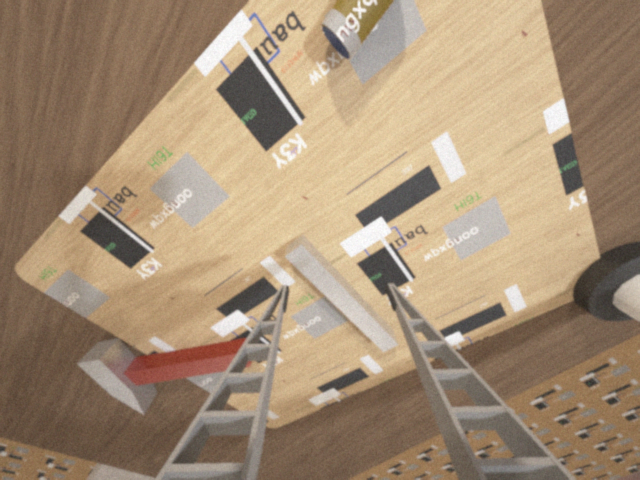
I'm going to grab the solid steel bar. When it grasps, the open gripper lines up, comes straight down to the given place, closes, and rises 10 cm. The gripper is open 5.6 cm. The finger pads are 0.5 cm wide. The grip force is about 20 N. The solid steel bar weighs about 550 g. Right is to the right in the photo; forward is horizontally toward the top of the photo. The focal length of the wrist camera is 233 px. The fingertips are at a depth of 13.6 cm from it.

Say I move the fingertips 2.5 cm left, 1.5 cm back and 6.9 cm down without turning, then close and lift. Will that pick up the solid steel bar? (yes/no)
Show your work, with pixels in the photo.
Open fingertips: (270, 251) and (334, 250)
Their height above the table: 2.5 cm
Way in: clear.
Between the pads: nothing. They close 0.4 cm short of it.
Answer: no

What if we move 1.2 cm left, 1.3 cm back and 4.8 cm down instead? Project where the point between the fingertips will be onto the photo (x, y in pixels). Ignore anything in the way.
(317, 262)

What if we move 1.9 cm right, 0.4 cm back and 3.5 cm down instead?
(359, 261)

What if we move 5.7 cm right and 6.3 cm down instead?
(400, 238)

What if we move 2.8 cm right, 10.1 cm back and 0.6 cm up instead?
(370, 398)

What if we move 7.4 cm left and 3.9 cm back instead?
(222, 335)

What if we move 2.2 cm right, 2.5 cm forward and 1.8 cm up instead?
(390, 269)

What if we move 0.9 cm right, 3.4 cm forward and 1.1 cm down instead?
(353, 226)

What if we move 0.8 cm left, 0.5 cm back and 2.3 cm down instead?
(322, 271)
